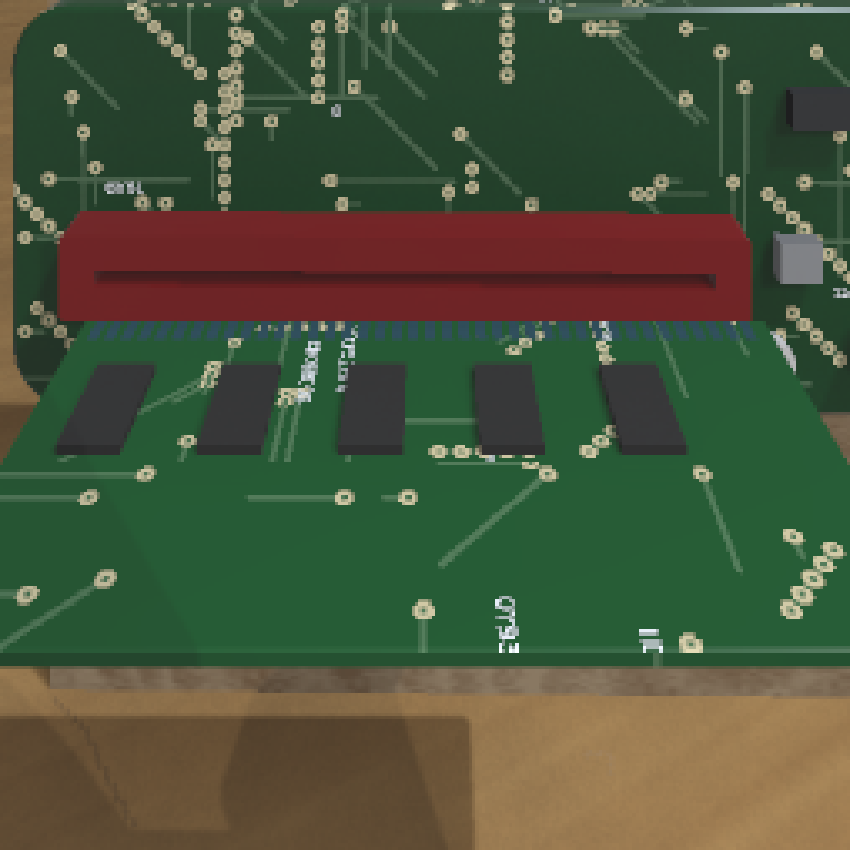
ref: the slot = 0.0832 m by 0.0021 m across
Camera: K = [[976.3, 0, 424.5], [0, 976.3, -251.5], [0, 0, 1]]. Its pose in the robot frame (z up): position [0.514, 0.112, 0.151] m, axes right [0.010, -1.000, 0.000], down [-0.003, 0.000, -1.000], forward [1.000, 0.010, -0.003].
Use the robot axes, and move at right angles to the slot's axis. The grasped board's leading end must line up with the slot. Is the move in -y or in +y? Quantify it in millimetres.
+y, 3.0 mm
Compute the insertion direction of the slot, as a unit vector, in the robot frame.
[1.00, 0.00, 0.00]
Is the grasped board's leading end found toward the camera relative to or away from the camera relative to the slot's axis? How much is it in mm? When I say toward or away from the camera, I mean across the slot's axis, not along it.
toward, 0.6 mm
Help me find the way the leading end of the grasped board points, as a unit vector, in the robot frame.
[1.00, 0.01, 0.00]
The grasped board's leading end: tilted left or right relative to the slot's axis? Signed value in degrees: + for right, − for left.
-1
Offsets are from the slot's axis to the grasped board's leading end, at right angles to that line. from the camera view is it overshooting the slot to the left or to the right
to the right
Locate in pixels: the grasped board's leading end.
(424, 326)
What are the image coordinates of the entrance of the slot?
(403, 280)
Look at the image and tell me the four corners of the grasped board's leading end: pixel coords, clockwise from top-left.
(102, 319), (747, 319), (747, 332), (102, 332)
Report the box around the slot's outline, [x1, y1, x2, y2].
[103, 270, 705, 290]
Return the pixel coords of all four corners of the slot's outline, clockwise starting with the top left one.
(103, 270), (705, 274), (705, 290), (103, 286)
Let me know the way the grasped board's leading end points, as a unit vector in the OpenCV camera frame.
[0.00, 0.00, 1.00]
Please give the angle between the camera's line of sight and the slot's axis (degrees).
29°
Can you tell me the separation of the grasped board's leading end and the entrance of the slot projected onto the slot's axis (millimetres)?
11.2 mm
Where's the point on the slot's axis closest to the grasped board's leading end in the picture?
(400, 330)
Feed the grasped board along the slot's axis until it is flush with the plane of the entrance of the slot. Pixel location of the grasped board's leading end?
(425, 276)
